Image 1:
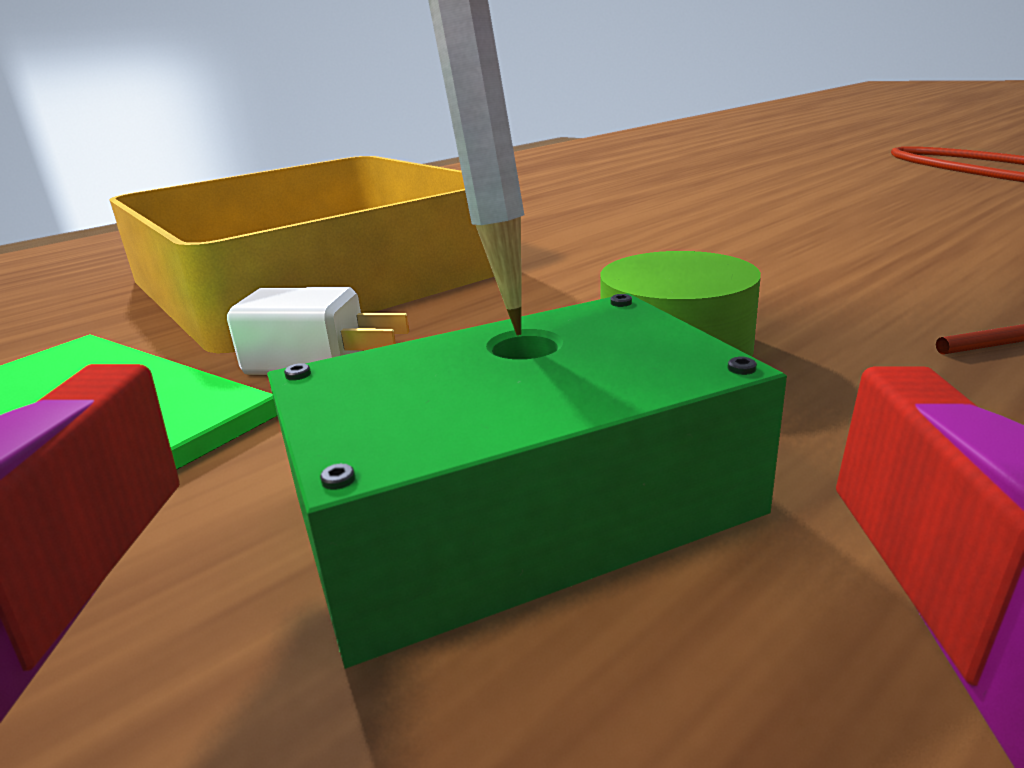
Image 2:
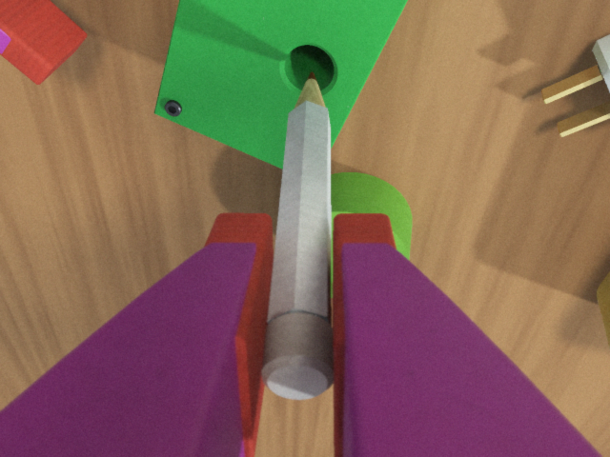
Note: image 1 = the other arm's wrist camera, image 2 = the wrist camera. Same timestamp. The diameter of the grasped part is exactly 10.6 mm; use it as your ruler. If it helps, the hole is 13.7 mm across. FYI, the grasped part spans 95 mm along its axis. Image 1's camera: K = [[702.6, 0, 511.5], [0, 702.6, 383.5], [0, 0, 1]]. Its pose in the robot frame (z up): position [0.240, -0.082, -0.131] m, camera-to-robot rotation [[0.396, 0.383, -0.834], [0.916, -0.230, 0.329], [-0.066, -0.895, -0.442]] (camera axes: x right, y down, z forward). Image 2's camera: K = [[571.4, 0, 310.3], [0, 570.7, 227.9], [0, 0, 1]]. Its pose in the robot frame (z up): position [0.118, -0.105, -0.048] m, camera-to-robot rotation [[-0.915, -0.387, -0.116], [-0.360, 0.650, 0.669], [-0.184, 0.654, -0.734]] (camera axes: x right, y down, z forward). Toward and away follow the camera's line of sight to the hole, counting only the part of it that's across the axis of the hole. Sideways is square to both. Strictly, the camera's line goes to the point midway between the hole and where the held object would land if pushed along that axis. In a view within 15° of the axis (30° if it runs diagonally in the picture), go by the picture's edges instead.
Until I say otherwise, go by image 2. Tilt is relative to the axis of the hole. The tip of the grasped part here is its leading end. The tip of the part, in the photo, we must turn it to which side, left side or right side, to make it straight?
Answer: right

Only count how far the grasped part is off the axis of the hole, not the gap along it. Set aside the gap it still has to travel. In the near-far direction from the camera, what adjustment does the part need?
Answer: Move it farther from the camera.

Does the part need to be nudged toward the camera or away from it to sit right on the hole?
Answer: Away from it
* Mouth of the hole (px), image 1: [524, 343]
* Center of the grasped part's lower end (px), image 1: [518, 334]
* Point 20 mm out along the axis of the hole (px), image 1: [518, 248]
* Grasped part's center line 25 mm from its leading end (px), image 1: [496, 212]
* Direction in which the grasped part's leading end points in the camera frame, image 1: [0.18, 0.93, 0.33]
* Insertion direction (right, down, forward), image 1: [0.07, 0.89, 0.44]
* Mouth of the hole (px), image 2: [308, 71]
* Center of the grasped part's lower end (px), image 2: [311, 73]
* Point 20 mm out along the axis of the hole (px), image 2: [293, 108]
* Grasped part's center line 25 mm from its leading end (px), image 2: [309, 123]
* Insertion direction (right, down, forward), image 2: [0.18, -0.65, 0.73]
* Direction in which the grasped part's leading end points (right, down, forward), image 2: [0.02, -0.67, 0.75]
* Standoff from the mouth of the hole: 2 mm
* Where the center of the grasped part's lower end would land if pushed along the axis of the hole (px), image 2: [313, 70]
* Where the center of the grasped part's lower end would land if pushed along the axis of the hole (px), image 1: [519, 342]

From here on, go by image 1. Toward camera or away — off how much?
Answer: 1 mm away from the camera.
